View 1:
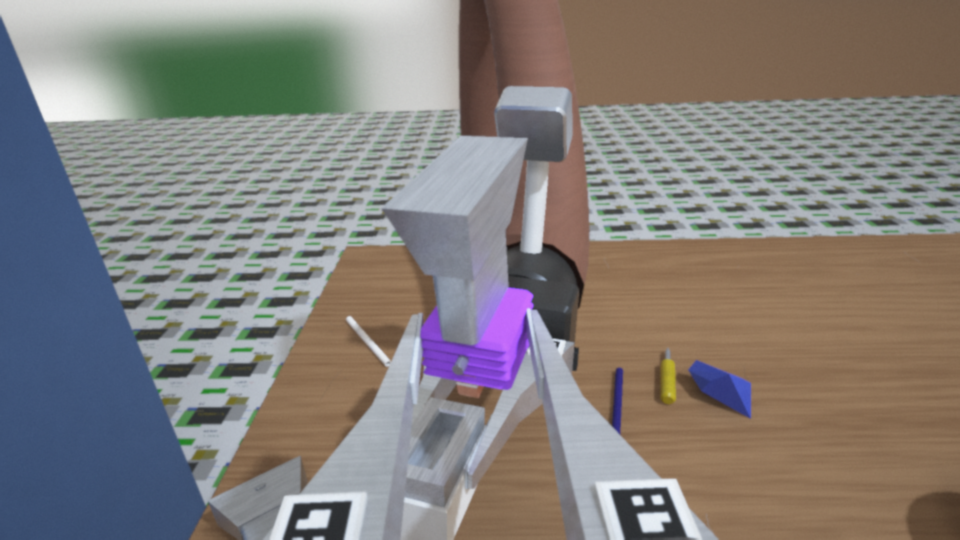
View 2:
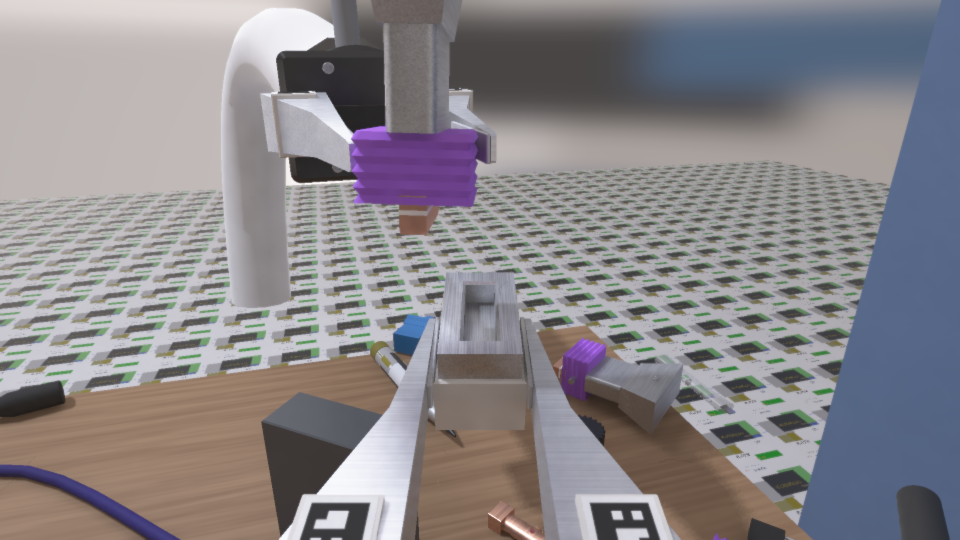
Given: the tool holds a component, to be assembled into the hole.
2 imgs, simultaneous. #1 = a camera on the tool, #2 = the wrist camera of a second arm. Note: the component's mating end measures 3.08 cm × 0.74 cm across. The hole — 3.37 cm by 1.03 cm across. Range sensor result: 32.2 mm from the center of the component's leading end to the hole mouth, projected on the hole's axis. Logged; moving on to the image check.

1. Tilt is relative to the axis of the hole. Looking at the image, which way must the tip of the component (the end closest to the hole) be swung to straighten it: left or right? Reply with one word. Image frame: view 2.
right
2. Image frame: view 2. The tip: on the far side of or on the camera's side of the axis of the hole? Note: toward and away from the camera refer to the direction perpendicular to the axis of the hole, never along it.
Camera's side
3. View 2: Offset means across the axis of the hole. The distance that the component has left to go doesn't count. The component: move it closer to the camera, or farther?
Farther
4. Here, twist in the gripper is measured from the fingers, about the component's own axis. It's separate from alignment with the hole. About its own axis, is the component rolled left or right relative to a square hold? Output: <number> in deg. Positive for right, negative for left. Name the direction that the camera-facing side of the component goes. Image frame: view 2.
-21
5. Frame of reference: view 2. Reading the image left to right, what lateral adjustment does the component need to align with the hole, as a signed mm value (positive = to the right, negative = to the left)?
+18 mm
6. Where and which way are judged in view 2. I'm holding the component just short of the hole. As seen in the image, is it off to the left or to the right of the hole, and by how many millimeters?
To the left, 18 mm
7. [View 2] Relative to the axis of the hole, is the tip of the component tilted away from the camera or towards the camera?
Towards
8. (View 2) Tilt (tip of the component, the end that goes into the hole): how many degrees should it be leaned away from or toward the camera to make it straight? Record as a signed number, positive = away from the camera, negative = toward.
12°
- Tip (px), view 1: (482, 368)
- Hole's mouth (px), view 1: (436, 436)
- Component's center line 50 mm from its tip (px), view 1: (471, 251)
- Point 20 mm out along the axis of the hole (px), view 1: (435, 393)
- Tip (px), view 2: (420, 223)
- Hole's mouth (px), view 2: (479, 308)
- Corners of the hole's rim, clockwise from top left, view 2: (465, 282), (494, 282), (497, 338), (462, 338)
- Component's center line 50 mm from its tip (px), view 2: (419, 41)
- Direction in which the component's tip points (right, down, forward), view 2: [-0.03, 0.96, 0.29]
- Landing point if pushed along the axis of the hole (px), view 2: (426, 314)
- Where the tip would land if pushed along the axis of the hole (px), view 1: (481, 440)
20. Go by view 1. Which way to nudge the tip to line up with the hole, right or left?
Left
